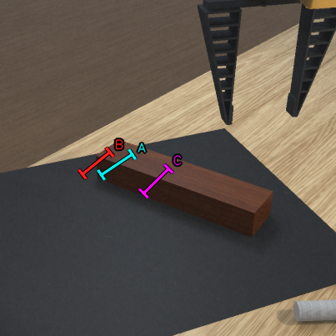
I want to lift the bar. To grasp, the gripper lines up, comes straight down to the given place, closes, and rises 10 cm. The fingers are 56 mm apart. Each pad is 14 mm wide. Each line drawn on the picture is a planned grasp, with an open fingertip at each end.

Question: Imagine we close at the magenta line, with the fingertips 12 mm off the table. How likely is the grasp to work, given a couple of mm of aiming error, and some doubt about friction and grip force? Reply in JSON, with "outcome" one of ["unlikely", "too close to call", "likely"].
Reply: {"outcome": "likely"}
